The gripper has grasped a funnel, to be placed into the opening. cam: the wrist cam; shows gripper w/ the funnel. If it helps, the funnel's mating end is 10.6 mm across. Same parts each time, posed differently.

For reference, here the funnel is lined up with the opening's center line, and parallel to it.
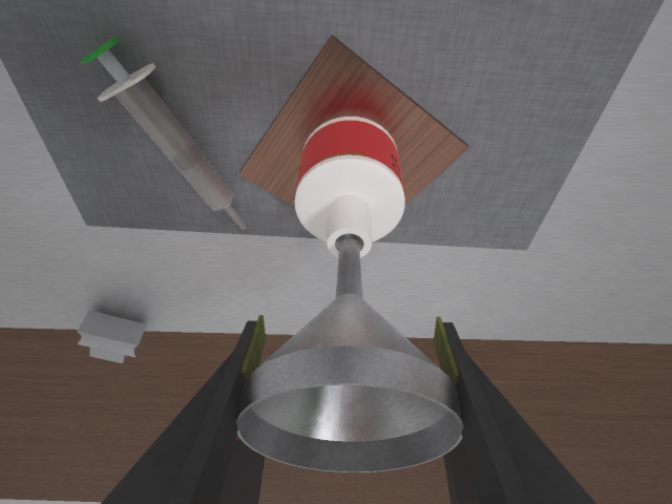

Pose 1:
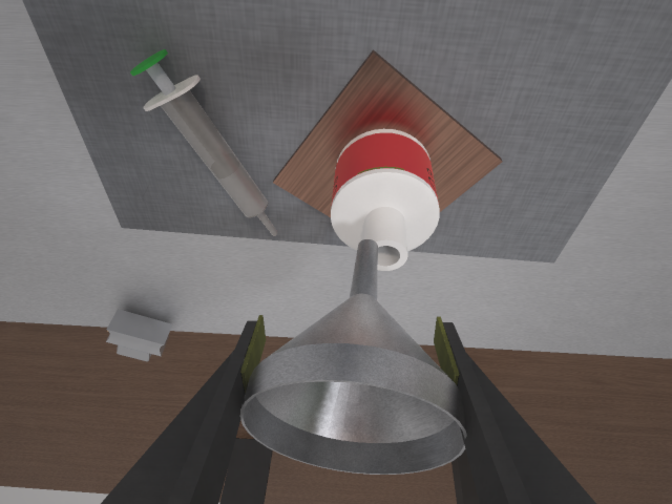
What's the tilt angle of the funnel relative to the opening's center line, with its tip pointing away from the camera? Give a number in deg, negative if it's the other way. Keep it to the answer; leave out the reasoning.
0

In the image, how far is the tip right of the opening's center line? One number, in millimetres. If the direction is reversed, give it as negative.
-7

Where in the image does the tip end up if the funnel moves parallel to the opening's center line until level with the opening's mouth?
(368, 245)

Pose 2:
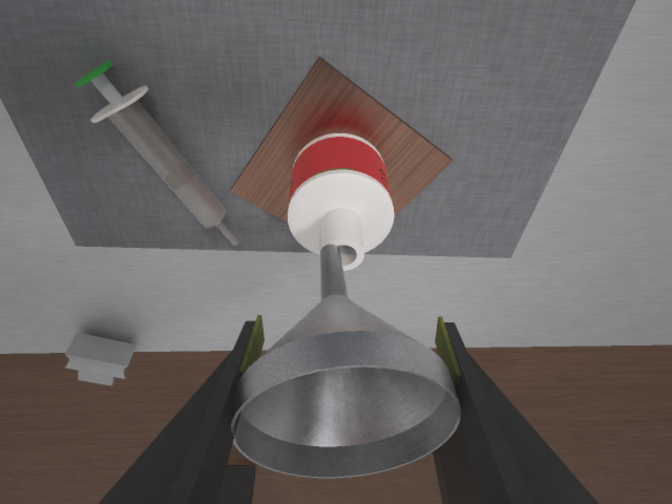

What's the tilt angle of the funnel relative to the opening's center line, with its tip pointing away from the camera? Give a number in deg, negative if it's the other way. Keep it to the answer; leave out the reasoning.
2

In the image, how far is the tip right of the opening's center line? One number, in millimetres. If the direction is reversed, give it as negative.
-5

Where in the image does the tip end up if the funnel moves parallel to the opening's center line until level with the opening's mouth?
(330, 250)

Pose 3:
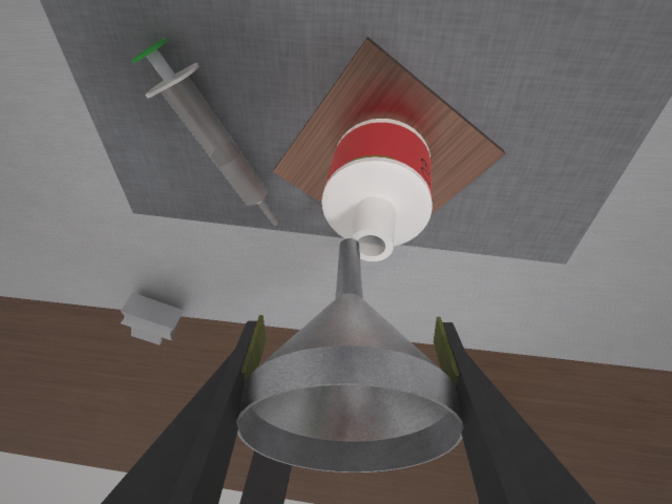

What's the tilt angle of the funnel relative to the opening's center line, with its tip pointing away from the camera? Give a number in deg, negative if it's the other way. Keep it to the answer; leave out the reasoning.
1

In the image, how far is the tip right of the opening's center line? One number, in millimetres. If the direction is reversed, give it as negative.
-9

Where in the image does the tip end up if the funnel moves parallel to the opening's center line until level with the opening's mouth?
(350, 242)

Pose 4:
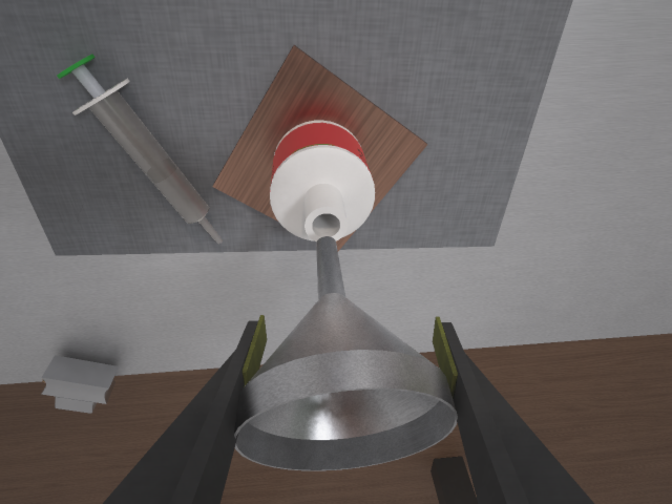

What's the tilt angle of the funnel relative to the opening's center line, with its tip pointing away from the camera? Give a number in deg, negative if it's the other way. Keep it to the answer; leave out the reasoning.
-11

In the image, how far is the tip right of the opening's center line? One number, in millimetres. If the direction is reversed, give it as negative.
-1

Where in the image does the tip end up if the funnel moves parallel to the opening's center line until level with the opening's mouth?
(324, 230)
